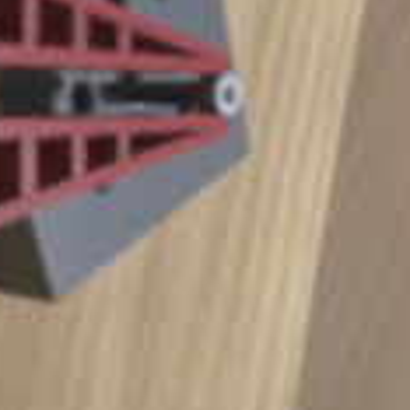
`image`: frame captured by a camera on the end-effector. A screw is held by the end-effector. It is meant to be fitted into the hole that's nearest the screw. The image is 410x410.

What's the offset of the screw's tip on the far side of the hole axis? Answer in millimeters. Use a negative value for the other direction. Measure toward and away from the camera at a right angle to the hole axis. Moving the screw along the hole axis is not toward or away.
-2.9
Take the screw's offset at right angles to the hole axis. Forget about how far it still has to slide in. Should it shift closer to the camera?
No
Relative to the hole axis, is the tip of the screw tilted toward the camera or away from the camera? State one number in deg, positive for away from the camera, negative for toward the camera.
0
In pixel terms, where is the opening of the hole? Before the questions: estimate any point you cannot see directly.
(83, 98)
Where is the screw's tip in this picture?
(106, 92)
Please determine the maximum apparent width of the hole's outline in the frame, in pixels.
35 px
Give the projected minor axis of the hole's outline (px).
23 px
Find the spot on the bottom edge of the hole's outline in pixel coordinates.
(83, 116)
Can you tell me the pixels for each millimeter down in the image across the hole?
6.4
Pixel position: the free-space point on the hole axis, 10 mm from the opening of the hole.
(132, 99)
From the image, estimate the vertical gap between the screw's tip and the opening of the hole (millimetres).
7.2 mm
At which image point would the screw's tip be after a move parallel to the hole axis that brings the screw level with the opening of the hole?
(71, 92)
